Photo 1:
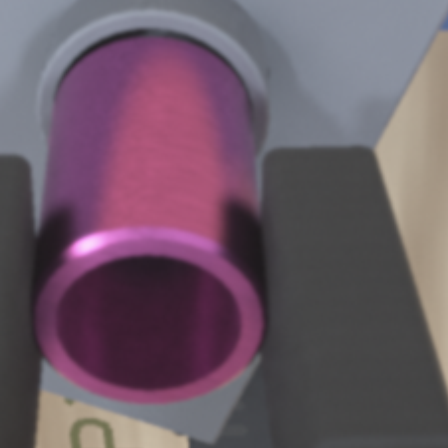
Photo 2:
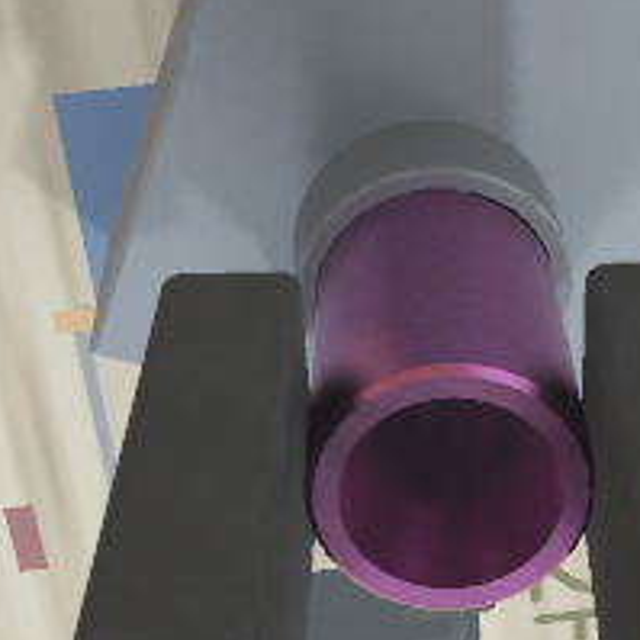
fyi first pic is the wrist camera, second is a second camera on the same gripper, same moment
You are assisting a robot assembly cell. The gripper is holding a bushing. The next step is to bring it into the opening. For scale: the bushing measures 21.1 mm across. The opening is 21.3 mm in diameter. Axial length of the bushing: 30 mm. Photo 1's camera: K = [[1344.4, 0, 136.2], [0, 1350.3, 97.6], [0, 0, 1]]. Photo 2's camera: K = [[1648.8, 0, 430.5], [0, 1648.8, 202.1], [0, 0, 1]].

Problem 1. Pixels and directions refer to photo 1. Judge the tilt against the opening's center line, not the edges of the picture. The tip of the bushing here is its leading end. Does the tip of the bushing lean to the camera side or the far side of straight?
It leans to the camera side, by 4°.
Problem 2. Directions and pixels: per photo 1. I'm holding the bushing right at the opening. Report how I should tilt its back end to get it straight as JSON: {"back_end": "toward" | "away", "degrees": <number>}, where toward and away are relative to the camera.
{"back_end": "toward", "degrees": 4}
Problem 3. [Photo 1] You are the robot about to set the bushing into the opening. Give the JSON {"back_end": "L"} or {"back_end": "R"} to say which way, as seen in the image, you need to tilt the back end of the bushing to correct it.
{"back_end": "L"}
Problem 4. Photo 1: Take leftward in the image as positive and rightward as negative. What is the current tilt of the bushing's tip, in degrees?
3°
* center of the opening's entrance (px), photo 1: [152, 117]
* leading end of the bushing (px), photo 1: [151, 122]
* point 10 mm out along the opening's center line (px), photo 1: [146, 169]
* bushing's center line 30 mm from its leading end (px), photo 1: [148, 324]
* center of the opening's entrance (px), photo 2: [435, 294]
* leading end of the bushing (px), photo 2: [436, 299]
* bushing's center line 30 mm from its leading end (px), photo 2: [451, 495]
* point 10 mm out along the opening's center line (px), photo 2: [445, 356]
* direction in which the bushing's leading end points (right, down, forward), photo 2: [-0.03, -0.41, 0.91]
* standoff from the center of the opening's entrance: 1.0 mm
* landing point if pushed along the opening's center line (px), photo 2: [435, 293]
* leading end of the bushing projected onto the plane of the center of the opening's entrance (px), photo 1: [152, 117]
